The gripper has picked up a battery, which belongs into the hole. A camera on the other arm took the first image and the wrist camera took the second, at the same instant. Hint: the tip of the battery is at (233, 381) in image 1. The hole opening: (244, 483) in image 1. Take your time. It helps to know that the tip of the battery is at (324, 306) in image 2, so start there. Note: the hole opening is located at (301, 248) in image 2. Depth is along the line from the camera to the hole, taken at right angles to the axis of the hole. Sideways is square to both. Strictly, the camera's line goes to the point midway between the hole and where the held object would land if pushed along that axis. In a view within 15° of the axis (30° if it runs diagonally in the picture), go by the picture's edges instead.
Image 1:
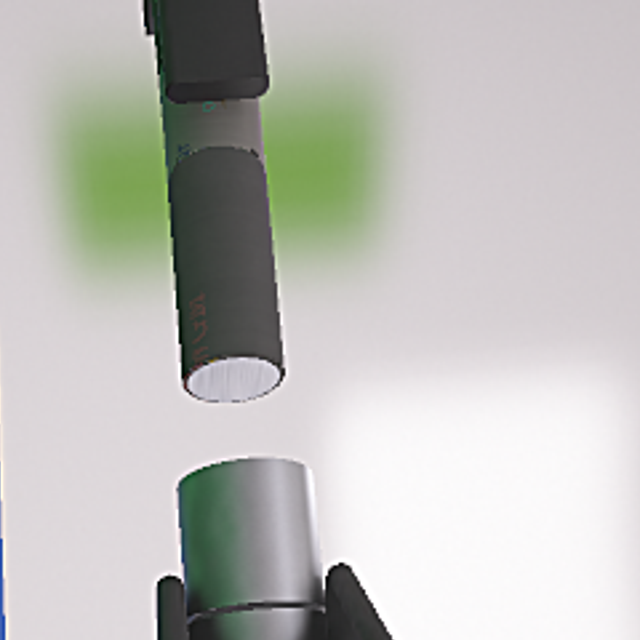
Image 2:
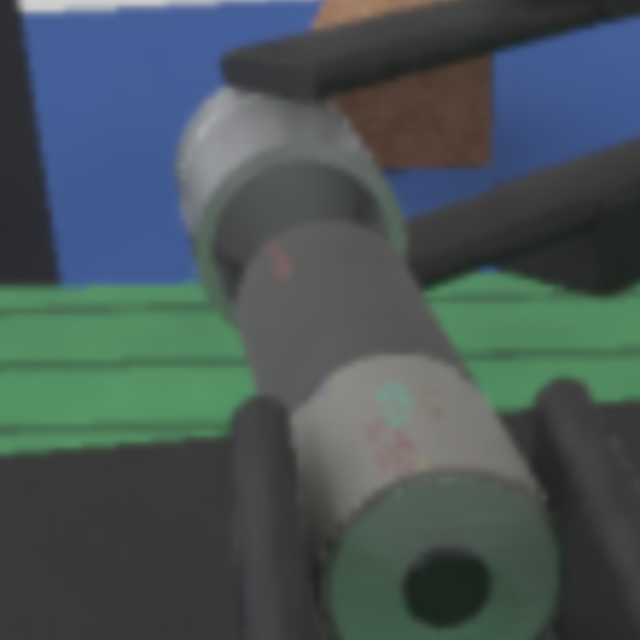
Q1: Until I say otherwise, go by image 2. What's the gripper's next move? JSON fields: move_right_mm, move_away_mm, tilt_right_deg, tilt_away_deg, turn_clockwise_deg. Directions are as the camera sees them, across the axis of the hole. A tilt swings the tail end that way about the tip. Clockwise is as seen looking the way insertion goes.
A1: {"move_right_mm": 0.1, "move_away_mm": -0.4, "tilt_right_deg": 0, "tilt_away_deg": 0, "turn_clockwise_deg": 0}
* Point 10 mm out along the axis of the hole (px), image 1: (240, 436)
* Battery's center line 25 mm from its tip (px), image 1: (224, 268)
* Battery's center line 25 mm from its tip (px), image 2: (358, 384)
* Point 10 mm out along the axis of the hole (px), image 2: (311, 272)
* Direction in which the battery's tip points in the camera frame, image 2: [-0.10, -0.45, 0.89]
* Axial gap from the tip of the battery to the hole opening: 21.9 mm
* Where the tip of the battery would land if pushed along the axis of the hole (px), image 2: (301, 251)
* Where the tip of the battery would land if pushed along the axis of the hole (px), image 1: (242, 484)
